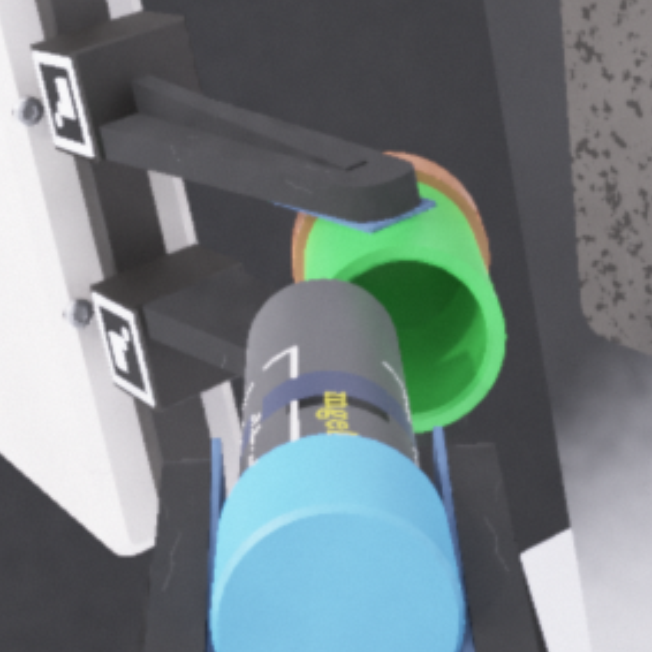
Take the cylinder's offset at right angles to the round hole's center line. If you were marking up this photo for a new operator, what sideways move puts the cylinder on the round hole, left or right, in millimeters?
Right, 9.0 mm
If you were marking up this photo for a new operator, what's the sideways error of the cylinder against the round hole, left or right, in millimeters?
Left, 9.0 mm
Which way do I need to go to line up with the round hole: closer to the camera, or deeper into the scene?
Deeper into the scene.
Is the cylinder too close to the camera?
Yes.
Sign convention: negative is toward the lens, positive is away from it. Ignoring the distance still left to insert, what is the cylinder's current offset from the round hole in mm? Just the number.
-1.7
